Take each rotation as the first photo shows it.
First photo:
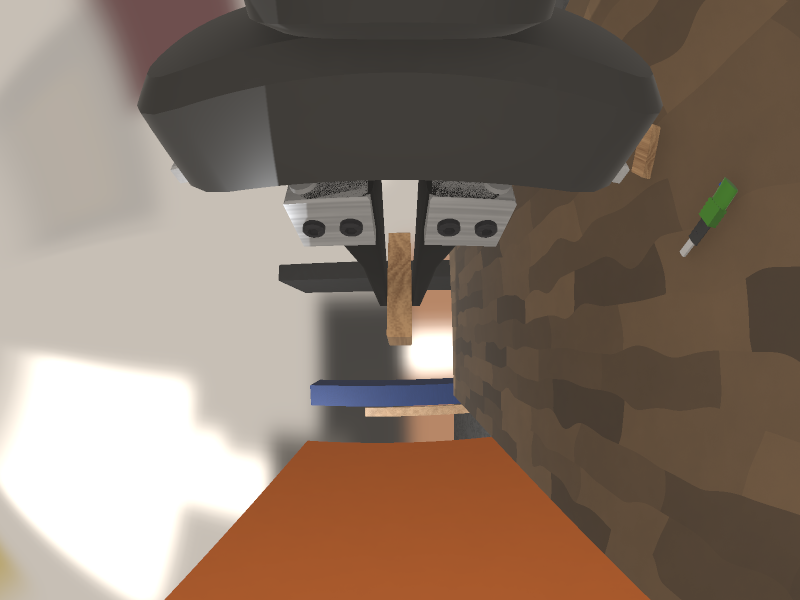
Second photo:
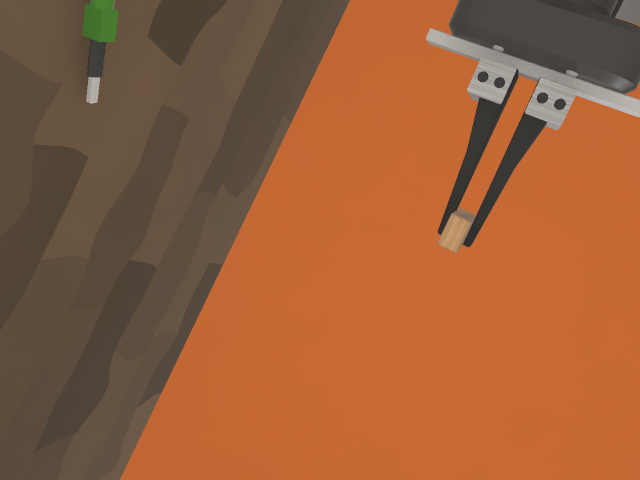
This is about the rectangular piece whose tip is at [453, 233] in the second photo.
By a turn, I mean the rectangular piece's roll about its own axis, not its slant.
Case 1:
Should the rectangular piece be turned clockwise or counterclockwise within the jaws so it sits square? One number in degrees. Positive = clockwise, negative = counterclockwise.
2
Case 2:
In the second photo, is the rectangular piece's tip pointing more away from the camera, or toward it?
Toward
